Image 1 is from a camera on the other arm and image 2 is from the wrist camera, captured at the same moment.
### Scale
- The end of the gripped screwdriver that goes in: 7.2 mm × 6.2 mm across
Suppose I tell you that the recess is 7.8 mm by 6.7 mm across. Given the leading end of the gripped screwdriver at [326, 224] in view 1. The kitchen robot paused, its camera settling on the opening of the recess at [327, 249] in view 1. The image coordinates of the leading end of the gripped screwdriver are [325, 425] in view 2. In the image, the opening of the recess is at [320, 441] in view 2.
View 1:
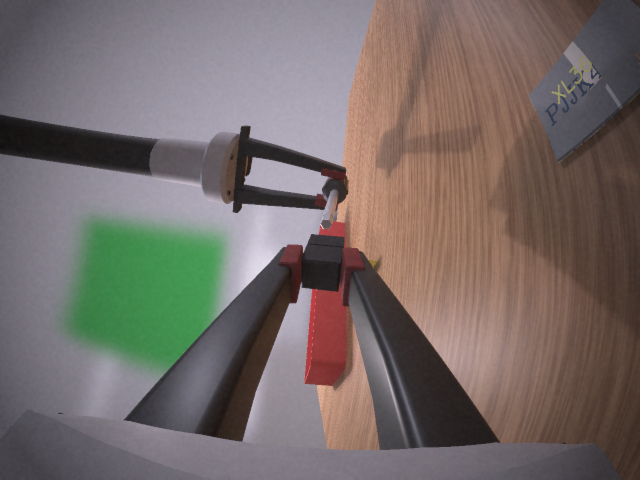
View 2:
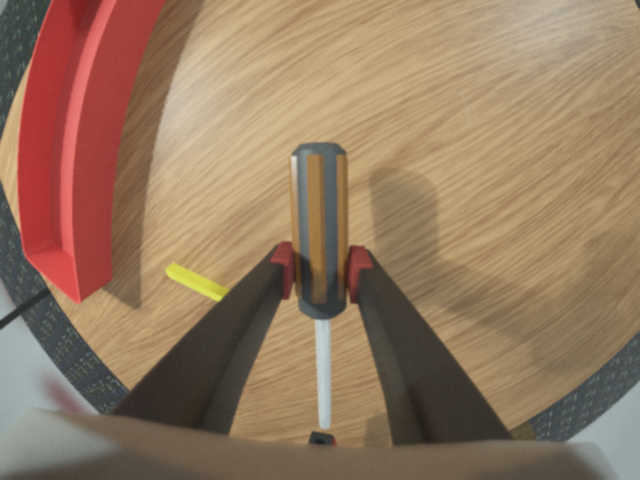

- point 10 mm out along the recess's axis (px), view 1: [329, 239]
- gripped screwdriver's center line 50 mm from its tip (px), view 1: [332, 202]
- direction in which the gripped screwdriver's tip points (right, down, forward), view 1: [-0.11, 0.38, -0.92]
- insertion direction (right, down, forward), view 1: [-0.15, 0.46, -0.88]
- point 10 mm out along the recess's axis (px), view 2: [321, 433]
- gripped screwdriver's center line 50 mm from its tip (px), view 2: [323, 367]
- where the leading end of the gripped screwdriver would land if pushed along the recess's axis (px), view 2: [322, 446]
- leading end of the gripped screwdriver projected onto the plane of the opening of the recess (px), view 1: [319, 244]
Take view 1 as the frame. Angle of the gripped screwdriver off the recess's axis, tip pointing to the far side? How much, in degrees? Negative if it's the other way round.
-6
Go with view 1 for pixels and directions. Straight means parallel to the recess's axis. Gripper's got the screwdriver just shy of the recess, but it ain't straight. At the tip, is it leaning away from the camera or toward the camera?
Toward
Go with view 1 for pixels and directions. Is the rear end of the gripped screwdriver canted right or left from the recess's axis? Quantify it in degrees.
left, 1°
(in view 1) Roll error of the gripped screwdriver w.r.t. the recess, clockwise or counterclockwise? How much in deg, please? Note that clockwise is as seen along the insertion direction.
clockwise, 4°
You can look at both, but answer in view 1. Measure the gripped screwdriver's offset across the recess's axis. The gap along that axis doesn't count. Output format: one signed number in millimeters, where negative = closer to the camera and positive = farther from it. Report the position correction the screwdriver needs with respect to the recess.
1
